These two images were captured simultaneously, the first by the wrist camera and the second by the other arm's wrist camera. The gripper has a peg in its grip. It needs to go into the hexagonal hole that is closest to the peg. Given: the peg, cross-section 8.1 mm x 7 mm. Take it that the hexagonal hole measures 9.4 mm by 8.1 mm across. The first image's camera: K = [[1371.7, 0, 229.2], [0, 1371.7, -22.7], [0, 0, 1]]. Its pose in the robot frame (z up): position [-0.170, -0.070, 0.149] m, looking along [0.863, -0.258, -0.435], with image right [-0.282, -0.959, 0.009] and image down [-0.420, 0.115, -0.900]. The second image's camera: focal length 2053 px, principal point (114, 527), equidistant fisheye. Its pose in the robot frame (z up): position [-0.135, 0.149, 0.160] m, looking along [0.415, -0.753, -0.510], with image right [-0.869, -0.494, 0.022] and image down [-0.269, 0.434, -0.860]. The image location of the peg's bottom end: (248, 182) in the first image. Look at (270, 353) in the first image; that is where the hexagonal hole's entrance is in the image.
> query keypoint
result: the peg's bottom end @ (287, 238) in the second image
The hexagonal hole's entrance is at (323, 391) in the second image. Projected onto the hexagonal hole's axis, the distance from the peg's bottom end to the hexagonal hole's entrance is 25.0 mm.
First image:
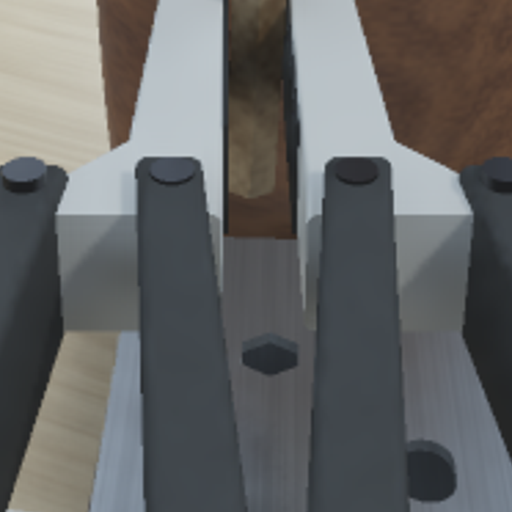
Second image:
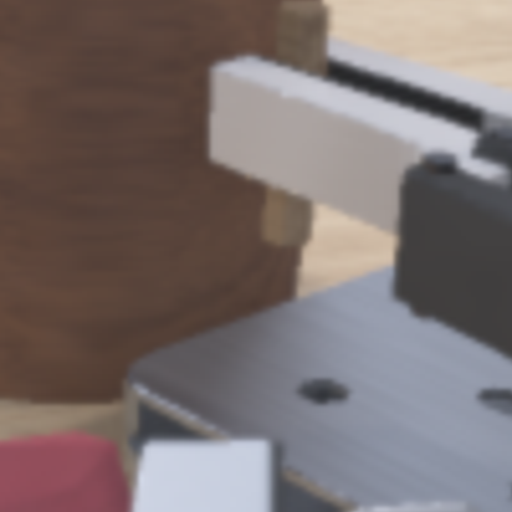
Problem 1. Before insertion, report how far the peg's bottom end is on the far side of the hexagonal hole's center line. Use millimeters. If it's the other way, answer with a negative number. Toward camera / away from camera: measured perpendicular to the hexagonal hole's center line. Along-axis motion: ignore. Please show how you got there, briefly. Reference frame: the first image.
The first image: lower end at (248, 182), hexagonal hole at (270, 353)
The second image: lower end at (287, 238), hexagonal hole at (323, 391)
Let g be the gap along the axis, d the offset away from the first image's camera, and s the offset to the right in the first image
s ≈ -3.6 mm
In the first image it looks 23.2 mm out along the axis: 0.75 g + 0.66 d + 0.01 s = 23.2
In the second image it looks -7.4 mm across the axis (right is positive): -0.76 d + 0.65 s = -7.4
Solving: g = 25.1 mm, d = 6.7 mm
Answer: 6.7
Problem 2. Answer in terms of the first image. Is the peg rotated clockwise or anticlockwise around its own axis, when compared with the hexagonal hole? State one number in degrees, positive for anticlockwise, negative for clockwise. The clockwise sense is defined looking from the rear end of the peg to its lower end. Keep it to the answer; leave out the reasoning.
2
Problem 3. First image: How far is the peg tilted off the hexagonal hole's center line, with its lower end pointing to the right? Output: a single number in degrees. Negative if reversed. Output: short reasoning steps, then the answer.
Lower end at (248, 182)
20 mm back along its center line: (255, 57)
If it were straight, that would be at (251, 58)
The difference has a component of 4.5 px to the right
At about 7.43 px/mm, that's 4.5 / 7.43 = 0.6 mm
Its rear end leans asin(0.6 / 20) = 2° that way, so its lower end points to the left
Answer: -2
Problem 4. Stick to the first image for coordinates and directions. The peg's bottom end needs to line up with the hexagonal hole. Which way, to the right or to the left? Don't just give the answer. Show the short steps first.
Lower end at (248, 182), hexagonal hole at (270, 353)
Gap along the axis ≈ 25.0 mm
Pushed straight in, it lands at (246, 322)
Its miss has a component of 24.3 px to the left
Scale that way ≈ 6.83 px/mm
Offset = 24.3 / 6.83 = 3.6 mm
Answer: right
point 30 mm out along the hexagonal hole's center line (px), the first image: (274, 180)
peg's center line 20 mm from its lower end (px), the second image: (297, 114)
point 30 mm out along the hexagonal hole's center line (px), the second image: (337, 215)
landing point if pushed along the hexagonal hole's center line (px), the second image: (278, 382)
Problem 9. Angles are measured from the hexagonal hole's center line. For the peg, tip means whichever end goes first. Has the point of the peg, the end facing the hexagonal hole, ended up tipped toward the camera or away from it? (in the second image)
Toward the camera
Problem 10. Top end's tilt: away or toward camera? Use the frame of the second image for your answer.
away
